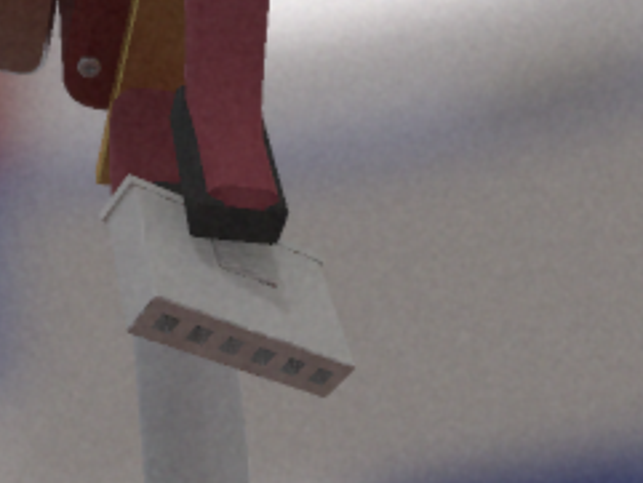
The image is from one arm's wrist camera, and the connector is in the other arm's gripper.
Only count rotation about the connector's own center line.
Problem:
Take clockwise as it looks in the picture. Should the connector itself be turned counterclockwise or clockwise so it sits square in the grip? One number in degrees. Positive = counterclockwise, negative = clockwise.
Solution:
21

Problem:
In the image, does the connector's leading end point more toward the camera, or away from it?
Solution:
toward
